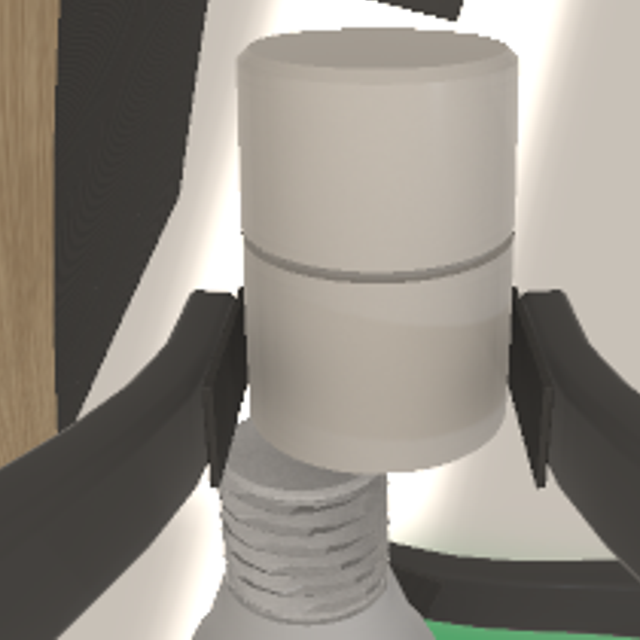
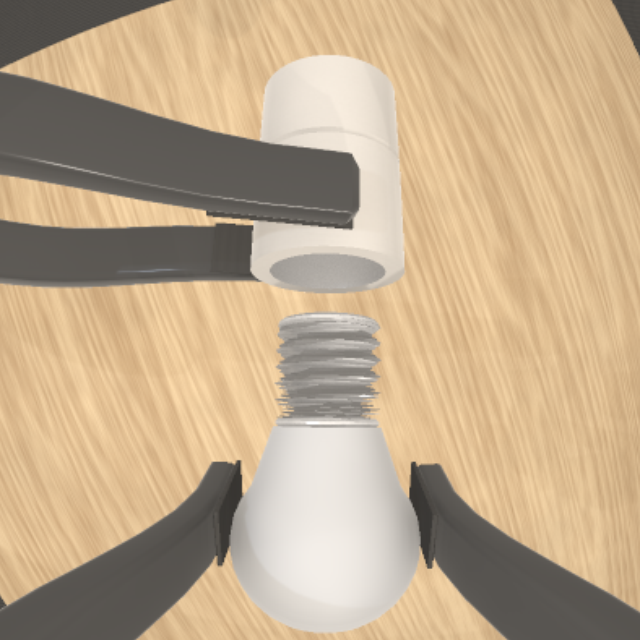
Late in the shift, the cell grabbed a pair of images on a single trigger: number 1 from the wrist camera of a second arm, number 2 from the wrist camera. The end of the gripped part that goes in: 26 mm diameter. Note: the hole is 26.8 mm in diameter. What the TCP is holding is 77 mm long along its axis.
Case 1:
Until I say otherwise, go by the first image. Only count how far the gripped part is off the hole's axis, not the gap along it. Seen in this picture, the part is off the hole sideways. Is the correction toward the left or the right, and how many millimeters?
Toward the right, 11 mm
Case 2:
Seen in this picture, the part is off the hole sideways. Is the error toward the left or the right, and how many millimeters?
Toward the left, 11 mm
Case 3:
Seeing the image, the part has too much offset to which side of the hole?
The left
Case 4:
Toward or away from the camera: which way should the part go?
Toward the camera
